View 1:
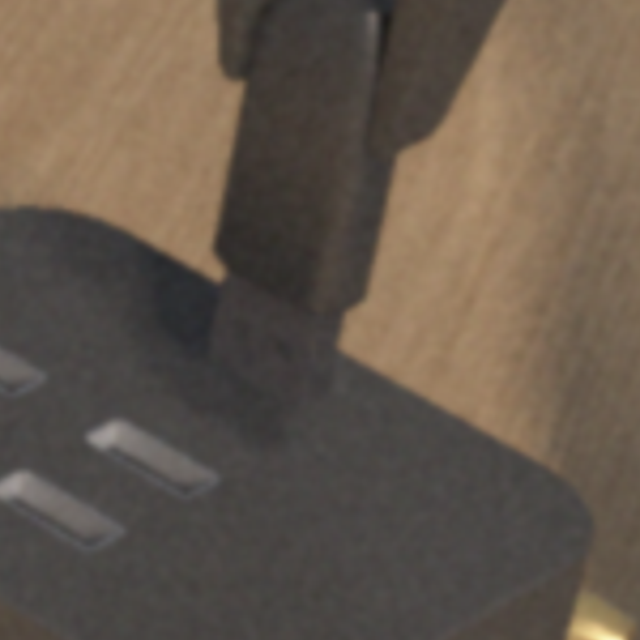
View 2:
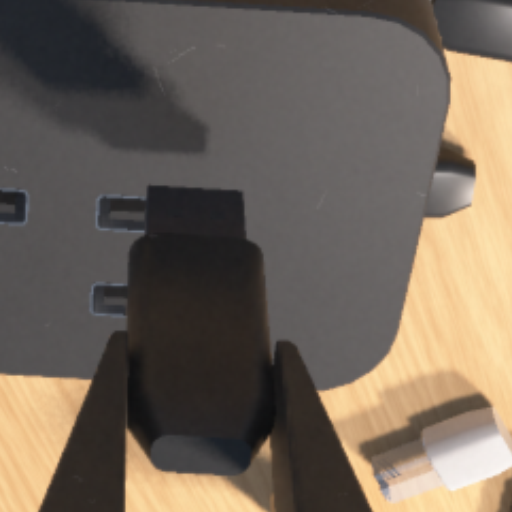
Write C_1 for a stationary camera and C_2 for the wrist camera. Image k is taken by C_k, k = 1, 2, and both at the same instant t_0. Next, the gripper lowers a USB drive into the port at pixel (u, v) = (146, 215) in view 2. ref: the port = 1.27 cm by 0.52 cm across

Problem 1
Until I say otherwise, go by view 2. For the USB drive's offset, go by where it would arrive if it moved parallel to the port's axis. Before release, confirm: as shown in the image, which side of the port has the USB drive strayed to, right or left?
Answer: Right

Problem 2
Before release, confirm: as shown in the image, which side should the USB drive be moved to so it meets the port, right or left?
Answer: Left

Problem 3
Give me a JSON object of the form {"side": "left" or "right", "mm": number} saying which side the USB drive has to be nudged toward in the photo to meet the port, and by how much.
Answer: {"side": "left", "mm": 6.1}

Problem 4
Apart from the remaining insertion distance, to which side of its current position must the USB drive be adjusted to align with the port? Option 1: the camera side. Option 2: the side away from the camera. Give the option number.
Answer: 2

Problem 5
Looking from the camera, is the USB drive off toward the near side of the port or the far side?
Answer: Near side
